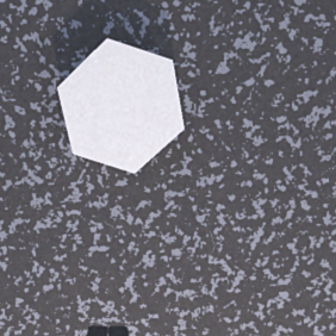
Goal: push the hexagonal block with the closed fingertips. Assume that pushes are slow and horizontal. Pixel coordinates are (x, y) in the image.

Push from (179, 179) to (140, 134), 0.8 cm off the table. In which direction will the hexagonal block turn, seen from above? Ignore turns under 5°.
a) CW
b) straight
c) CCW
b
